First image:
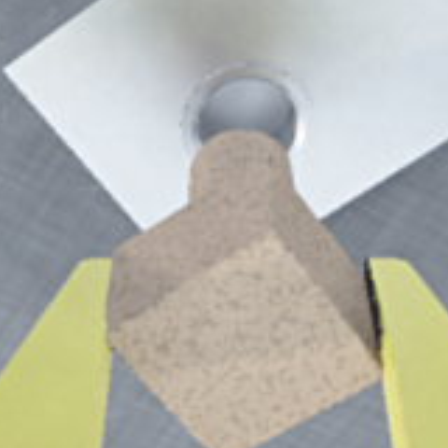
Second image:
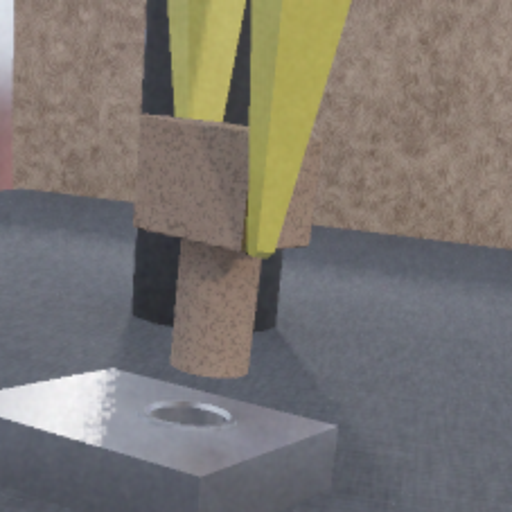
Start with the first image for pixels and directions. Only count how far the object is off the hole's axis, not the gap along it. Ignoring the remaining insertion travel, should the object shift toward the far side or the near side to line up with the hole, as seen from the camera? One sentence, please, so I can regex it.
It should shift toward the near side.

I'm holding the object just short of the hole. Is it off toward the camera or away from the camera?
It's off away from the camera.

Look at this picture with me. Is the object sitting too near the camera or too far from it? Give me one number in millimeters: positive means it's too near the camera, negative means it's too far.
-4.1 mm

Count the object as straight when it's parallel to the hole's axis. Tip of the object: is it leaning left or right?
Right.

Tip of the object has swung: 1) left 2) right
2

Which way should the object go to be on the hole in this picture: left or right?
right

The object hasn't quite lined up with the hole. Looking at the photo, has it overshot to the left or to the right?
It has overshot to the left.
